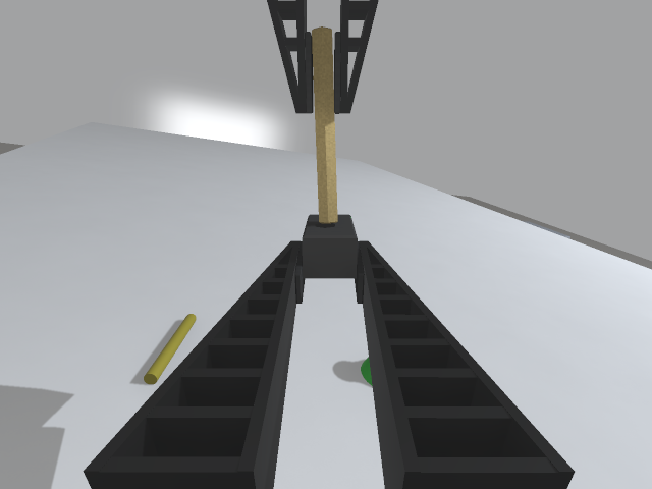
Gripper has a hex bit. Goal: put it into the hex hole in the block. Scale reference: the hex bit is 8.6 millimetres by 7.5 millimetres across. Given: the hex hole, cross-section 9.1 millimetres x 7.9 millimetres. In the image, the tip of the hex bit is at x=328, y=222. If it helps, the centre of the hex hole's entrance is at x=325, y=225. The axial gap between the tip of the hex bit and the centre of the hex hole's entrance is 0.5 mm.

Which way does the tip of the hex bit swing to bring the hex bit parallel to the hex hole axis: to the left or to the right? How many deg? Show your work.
Tip at x=328, y=222
50 mm back along its center line: x=324, y=91
If it were straight, that would be at x=328, y=88
The difference has a component of 4.6 px to the left
At about 2.69 px/mm, that's 4.6 / 2.69 = 1.7 mm
Its back end leans asin(1.7 / 50) = 2° that way, so its tip points to the right
Answer: Left, 2°

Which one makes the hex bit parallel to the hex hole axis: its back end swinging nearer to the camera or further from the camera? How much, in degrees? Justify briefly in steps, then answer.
If it were straight, the hex bit would be seen about 77° from end-on
It's seen about 83° from end-on
Its back end leans 83 - 77 = 6° further from the camera, so its tip points nearer to the camera
Answer: Nearer, 6°

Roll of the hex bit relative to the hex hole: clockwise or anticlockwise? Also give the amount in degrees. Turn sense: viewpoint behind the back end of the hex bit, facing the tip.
0°
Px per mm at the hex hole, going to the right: 2.5
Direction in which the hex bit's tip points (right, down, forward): [0.03, 0.98, 0.17]
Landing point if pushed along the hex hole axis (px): x=328, y=223
